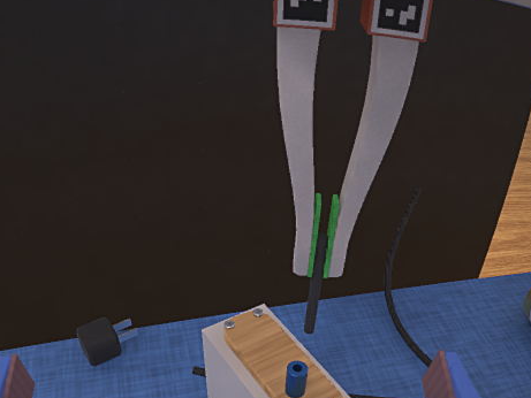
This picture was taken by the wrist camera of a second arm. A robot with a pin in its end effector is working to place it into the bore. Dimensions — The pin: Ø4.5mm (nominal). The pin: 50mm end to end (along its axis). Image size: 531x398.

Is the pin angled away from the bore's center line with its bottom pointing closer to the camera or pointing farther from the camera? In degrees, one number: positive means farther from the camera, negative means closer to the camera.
0

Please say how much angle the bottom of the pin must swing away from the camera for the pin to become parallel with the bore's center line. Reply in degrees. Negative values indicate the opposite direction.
0
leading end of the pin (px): [308, 330]
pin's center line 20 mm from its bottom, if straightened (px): [312, 295]
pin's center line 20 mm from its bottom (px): [314, 295]

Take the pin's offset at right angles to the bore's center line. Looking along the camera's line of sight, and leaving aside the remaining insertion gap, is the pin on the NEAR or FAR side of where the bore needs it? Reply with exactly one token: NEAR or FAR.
FAR

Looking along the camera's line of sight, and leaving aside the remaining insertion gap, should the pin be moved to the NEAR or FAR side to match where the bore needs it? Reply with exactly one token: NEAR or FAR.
NEAR
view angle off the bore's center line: 41 deg

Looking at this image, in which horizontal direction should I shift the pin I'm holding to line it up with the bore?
To the left.

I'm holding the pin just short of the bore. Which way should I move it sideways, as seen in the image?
Left.
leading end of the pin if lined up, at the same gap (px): [301, 333]
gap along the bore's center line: 23 mm
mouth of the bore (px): [297, 368]
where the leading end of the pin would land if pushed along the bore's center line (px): [304, 365]
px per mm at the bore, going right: 2.2
